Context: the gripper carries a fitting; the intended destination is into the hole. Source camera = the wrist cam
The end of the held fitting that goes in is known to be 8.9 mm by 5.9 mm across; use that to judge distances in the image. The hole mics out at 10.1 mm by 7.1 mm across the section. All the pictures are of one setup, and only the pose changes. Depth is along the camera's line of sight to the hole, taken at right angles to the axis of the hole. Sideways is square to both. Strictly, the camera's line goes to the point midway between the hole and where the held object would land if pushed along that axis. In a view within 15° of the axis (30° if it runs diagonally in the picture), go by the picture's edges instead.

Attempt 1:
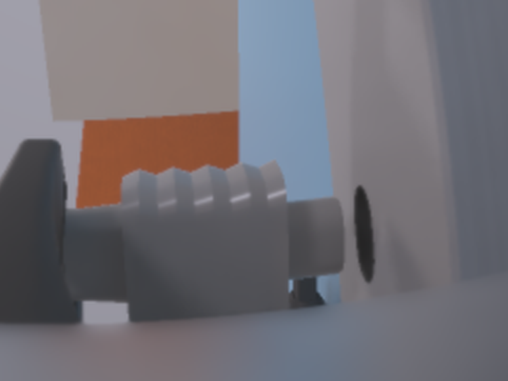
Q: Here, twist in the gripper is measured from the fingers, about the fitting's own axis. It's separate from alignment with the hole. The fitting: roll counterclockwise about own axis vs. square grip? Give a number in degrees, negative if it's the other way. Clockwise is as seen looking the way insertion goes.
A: 22
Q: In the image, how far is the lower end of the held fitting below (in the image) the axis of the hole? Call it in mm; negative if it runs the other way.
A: 0
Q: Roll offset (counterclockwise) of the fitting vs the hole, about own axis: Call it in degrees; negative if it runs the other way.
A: -18
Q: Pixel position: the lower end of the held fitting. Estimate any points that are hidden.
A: (338, 234)

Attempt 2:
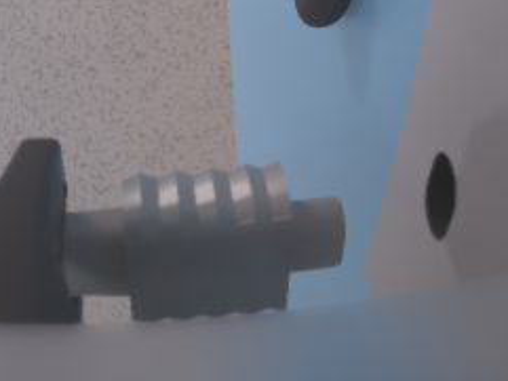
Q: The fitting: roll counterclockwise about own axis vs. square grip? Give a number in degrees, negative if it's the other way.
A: 0
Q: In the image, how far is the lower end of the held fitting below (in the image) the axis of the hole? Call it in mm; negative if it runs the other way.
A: 2
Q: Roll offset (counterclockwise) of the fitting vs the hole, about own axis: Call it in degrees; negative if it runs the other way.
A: 8
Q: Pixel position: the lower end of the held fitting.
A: (338, 230)

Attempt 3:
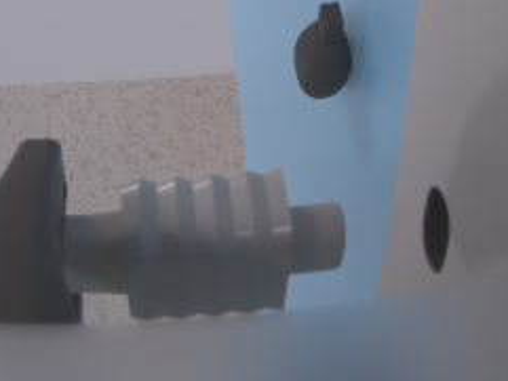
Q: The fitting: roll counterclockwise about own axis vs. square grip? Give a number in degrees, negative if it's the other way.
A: -10
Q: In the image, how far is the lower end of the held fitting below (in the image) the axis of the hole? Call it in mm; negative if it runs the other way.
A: -1
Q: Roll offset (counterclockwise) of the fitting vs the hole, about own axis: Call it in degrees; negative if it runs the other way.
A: -10
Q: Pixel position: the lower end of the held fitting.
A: (338, 235)

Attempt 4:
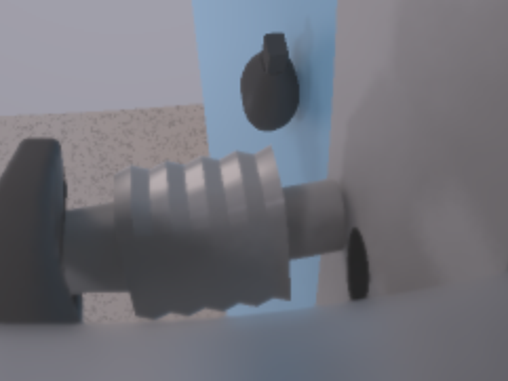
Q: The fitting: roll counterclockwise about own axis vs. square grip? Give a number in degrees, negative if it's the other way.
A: 0
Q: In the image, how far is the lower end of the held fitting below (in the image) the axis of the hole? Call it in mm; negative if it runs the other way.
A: -7
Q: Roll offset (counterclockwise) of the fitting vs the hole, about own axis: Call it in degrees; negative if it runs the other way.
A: -2
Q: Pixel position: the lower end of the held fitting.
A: (339, 214)

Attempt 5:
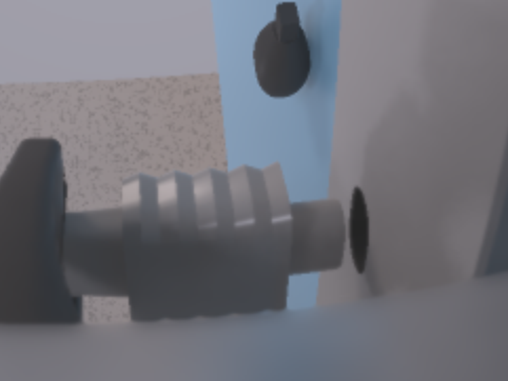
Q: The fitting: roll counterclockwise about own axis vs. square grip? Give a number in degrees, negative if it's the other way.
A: 0
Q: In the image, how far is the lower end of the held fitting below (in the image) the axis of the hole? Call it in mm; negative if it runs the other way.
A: 0
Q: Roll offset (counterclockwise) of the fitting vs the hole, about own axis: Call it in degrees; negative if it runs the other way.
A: 0
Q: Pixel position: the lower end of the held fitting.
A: (338, 233)

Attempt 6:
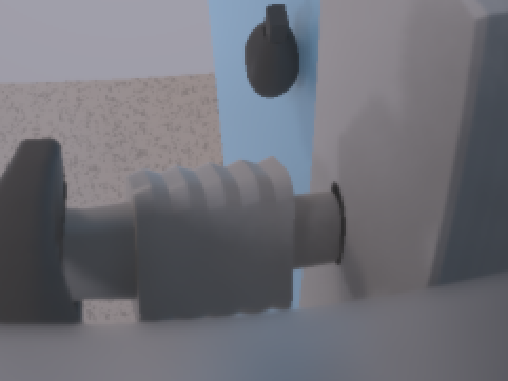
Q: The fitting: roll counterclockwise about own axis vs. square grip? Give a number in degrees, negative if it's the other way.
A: 21
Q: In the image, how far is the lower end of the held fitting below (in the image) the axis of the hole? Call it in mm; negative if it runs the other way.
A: 0
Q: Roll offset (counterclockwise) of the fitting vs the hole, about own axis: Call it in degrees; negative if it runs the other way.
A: 21
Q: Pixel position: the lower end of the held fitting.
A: (331, 226)

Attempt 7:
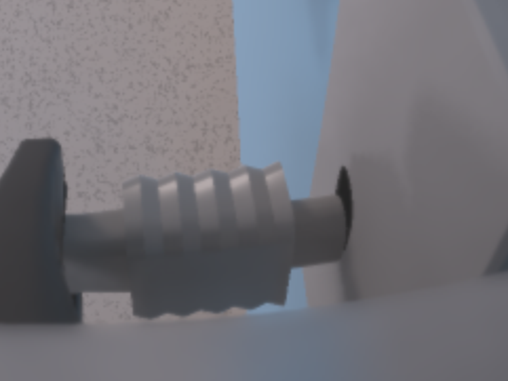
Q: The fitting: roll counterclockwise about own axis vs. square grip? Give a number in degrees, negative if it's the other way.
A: -10
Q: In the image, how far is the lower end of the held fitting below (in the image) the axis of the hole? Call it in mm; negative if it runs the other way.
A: 2
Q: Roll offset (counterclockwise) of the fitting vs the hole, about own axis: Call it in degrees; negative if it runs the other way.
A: 4
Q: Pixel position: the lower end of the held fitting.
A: (337, 228)

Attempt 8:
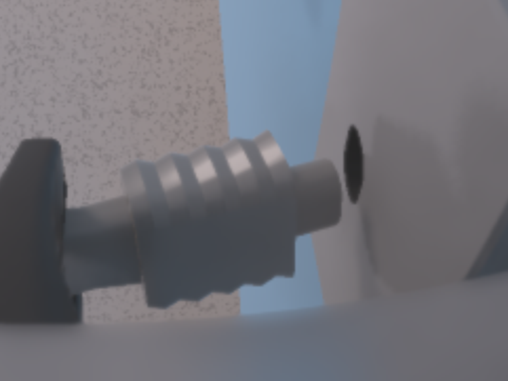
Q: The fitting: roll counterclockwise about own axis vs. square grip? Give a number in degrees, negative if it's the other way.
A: -1
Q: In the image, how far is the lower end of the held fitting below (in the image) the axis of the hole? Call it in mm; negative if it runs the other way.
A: 3
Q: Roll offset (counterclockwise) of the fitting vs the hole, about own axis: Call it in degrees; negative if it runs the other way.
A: 15
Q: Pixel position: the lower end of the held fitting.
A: (332, 191)
